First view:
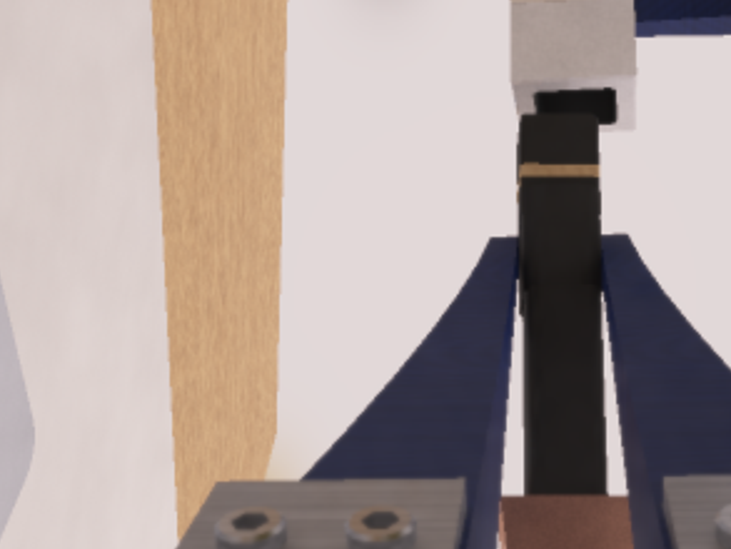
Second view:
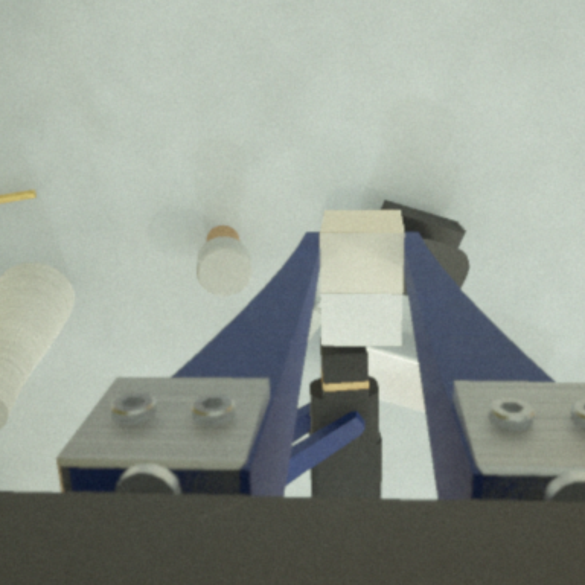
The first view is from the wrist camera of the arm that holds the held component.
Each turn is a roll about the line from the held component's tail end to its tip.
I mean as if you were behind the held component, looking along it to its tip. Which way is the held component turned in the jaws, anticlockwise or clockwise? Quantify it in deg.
Clockwise, 5°
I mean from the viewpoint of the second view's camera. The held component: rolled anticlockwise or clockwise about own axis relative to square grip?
Anticlockwise
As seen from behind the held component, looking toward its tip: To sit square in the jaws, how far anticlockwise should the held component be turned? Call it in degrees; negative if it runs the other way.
5
